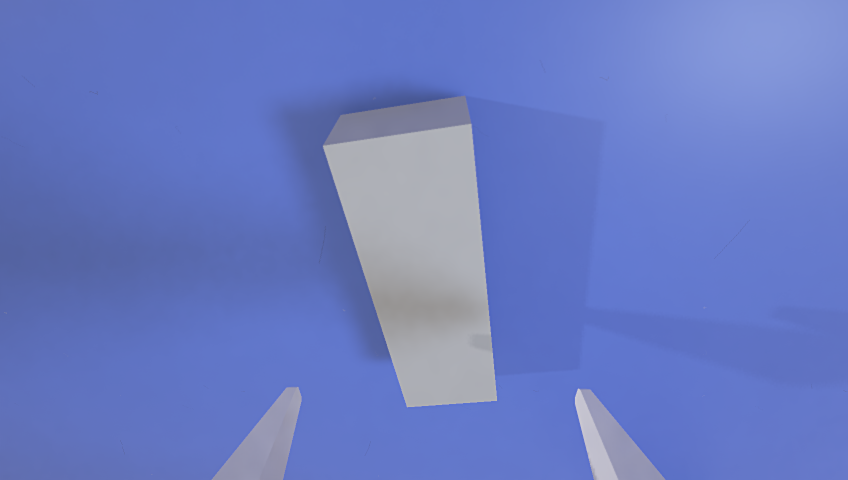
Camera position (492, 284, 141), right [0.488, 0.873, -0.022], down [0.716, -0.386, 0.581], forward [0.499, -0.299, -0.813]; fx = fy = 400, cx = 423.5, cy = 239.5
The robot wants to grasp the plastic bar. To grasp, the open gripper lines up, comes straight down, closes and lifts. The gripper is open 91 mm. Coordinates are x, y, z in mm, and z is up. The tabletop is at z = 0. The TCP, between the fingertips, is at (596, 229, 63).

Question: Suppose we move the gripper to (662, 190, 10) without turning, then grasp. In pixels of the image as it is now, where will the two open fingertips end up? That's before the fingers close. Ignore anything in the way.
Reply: (348, 388) and (514, 389)

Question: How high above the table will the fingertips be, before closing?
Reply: 10 mm

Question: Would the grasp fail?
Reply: Yes
